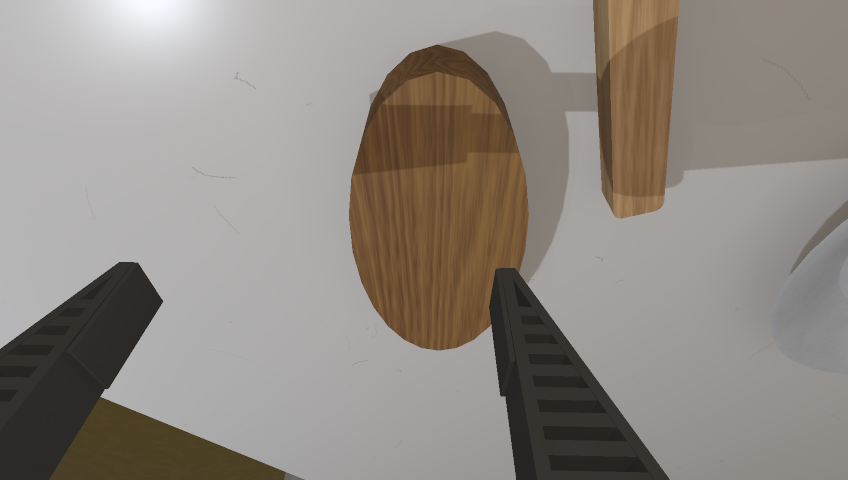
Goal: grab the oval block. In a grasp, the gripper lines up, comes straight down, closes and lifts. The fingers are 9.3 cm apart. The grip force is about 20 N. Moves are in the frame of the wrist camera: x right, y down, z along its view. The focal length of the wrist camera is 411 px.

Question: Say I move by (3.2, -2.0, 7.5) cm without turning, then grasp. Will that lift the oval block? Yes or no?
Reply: Yes
